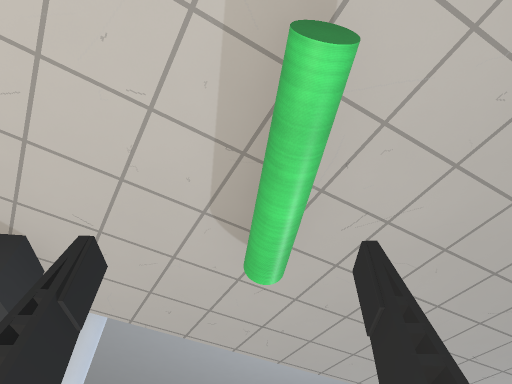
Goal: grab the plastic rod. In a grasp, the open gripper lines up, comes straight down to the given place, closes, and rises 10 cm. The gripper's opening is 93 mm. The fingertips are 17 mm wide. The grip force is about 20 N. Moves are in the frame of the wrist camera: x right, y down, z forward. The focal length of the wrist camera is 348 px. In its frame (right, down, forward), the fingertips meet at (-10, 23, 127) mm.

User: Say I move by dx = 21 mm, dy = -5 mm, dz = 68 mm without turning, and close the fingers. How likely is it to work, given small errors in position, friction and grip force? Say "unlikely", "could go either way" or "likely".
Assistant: unlikely
